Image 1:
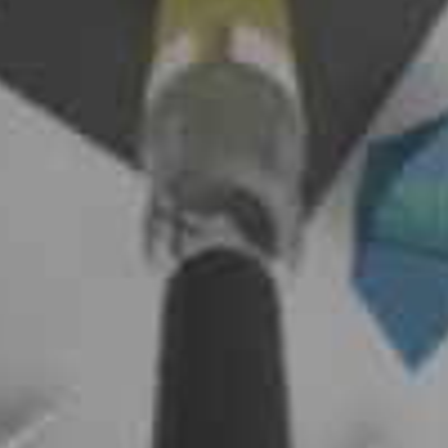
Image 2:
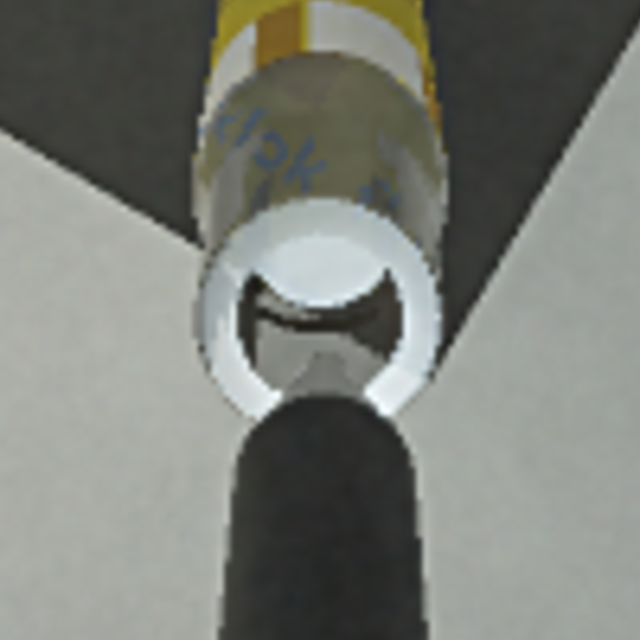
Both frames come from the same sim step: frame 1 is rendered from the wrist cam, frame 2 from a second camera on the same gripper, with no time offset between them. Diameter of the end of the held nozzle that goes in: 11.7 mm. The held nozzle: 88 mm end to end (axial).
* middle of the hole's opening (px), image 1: (223, 237)
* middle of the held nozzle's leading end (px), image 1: (220, 223)
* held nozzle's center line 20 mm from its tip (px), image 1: (221, 307)
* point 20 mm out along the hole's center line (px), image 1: (223, 318)
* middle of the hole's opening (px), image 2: (320, 319)
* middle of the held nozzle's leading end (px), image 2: (325, 366)
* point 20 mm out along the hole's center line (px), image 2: (319, 437)
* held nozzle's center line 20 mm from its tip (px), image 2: (324, 488)
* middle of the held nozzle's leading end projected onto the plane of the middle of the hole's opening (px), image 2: (325, 353)
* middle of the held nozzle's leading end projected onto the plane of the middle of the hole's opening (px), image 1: (220, 214)

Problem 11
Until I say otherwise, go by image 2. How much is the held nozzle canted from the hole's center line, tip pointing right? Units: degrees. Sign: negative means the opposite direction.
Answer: 0

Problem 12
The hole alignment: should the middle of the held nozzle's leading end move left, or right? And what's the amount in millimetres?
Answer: left, 0.4 mm

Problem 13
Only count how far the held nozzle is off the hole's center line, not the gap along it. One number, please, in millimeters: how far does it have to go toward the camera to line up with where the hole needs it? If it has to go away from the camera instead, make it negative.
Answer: +2.7 mm

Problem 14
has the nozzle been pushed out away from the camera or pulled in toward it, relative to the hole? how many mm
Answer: pushed out away from the camera, 2.7 mm
